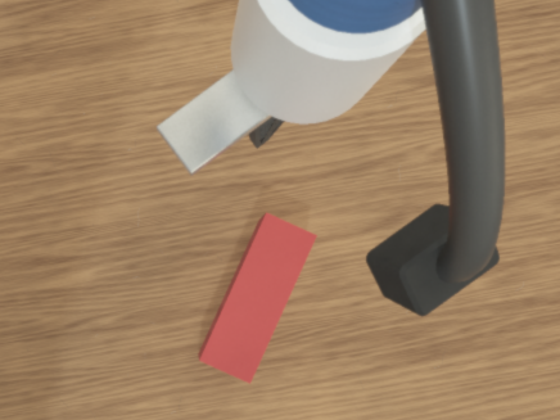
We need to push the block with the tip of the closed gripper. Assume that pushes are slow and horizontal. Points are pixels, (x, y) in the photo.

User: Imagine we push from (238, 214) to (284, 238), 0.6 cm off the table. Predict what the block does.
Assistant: It slides, and turns clockwise by about 20° (seen from above).
